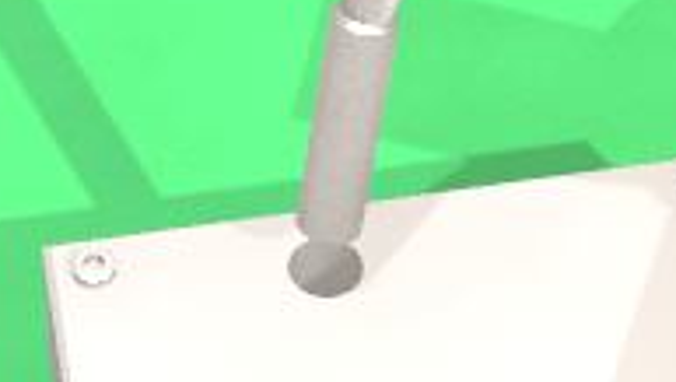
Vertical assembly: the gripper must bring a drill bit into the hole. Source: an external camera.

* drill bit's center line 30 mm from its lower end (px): (367,6)
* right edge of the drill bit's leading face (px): (354,232)
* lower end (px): (327,228)
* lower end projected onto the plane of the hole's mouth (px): (326,284)

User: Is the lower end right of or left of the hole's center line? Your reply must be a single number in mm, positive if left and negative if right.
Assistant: -0.1
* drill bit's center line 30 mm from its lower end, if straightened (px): (331,38)
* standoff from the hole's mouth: 9.5 mm
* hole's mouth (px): (325,267)
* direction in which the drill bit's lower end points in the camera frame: [-0.11, 0.90, 0.43]

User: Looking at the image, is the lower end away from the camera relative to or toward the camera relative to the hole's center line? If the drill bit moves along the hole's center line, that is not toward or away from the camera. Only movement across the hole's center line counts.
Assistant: toward

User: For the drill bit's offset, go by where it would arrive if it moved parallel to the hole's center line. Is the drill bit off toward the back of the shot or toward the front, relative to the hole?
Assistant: Toward the front

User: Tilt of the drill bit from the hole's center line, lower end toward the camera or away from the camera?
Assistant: toward

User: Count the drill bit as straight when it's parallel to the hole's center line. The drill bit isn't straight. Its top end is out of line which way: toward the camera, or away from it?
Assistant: away
